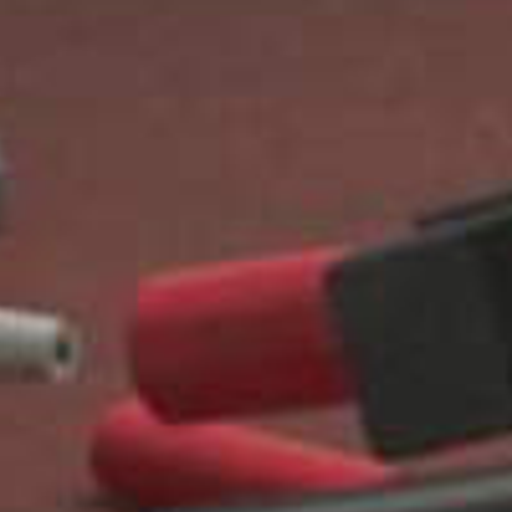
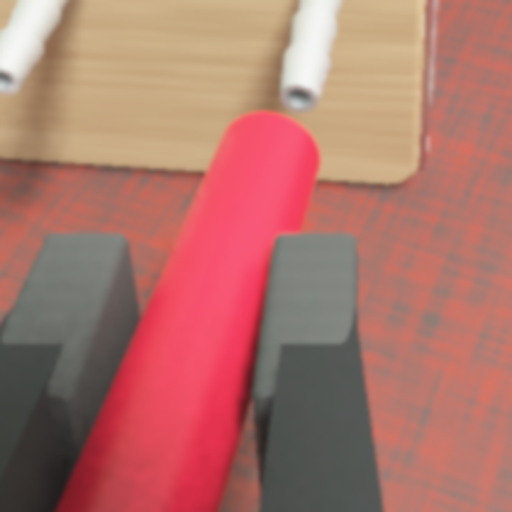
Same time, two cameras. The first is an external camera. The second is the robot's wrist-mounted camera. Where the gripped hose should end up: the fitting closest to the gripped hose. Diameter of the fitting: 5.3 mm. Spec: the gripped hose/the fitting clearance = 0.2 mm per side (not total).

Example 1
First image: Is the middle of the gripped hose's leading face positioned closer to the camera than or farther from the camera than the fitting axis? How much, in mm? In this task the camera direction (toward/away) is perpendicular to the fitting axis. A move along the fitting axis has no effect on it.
Closer, 1.6 mm
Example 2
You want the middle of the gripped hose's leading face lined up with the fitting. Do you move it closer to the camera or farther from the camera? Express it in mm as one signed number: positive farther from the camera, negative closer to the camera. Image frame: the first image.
1.6
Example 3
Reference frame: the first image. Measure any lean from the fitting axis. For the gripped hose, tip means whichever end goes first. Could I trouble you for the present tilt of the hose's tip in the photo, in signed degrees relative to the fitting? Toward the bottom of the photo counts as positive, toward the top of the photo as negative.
+9°
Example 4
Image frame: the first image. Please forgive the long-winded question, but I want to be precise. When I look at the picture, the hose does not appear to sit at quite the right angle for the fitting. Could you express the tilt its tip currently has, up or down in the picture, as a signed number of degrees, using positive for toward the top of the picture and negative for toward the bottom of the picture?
-9°
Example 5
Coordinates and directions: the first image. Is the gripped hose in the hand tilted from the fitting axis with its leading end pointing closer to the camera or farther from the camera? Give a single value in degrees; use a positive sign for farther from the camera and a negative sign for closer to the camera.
4
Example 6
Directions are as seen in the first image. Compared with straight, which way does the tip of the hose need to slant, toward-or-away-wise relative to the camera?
Toward the camera
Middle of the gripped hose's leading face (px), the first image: (164, 352)
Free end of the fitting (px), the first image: (63, 351)
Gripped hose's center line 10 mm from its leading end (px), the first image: (290, 335)
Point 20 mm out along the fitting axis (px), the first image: (320, 364)
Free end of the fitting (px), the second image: (299, 98)
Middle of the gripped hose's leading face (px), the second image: (270, 152)
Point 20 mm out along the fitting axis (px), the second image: (267, 244)
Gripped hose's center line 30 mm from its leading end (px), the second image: (186, 385)
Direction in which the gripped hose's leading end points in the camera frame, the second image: [0.14, -0.58, 0.80]
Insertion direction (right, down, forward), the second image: [0.10, -0.71, 0.69]
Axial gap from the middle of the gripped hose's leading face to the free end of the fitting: 8.9 mm
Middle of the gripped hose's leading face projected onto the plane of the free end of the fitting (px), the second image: (284, 93)
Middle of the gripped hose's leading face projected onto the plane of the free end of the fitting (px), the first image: (51, 346)
